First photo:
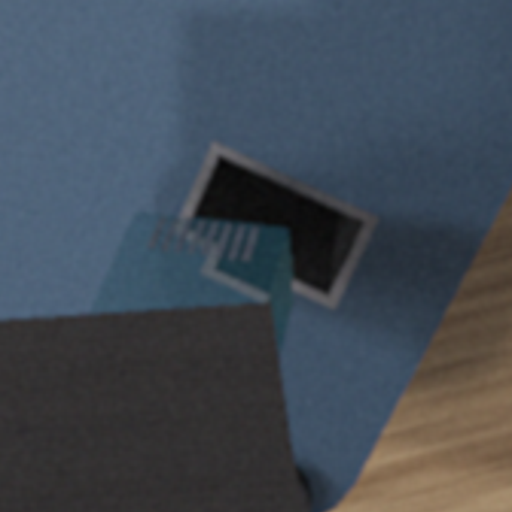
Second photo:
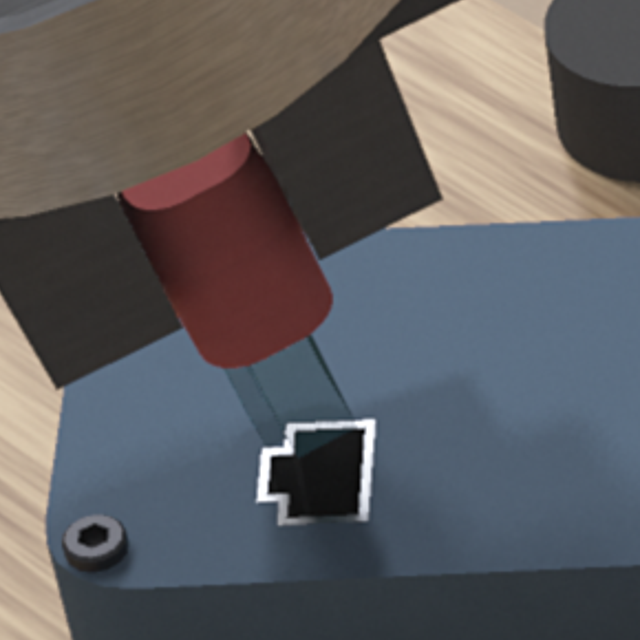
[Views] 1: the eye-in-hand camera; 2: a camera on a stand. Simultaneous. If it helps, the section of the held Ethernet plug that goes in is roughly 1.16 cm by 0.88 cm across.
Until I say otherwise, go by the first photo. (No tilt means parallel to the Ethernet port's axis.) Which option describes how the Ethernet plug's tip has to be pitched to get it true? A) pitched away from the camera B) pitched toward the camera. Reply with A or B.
A

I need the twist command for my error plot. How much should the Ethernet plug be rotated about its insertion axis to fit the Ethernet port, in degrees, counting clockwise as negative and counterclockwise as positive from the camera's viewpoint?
-25°

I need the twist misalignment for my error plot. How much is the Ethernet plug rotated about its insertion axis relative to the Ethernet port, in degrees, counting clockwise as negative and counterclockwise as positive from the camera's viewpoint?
25°

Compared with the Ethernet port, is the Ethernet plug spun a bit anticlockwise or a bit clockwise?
anticlockwise

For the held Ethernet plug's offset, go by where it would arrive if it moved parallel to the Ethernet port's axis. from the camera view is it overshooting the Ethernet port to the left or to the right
to the left

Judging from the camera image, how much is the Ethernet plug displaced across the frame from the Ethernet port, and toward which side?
4 mm toward the left
